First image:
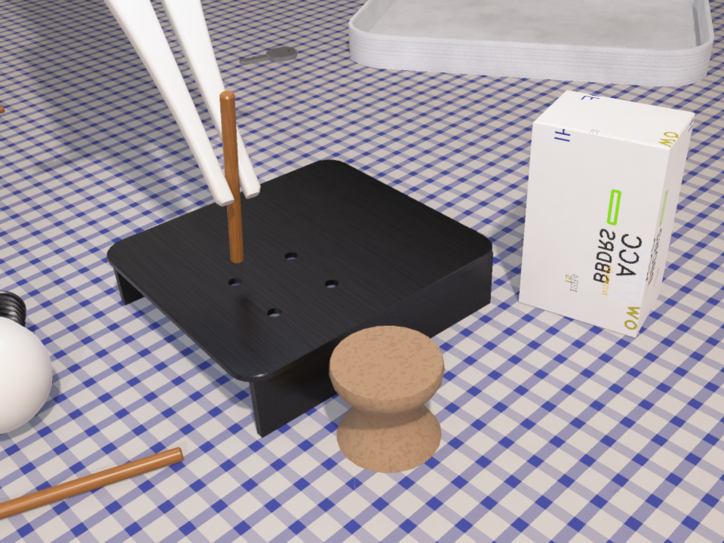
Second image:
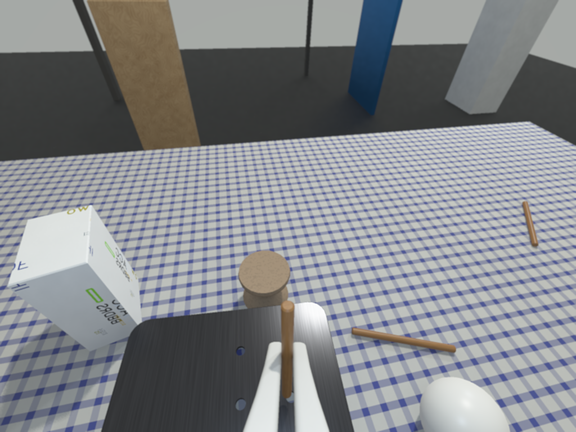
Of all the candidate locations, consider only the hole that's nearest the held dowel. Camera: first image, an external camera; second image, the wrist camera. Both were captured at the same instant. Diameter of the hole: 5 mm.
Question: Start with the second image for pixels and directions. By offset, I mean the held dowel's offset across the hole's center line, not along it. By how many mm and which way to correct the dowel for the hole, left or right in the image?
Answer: 2 mm right

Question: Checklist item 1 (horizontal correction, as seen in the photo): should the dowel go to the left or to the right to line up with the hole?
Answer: Right

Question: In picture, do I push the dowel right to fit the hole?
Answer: Yes

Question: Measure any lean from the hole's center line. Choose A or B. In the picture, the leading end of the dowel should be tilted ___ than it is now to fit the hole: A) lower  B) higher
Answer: B

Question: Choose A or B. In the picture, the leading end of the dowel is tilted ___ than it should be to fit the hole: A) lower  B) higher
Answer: A

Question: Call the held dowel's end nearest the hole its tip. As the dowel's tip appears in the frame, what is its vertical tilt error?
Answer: Tip tilted down
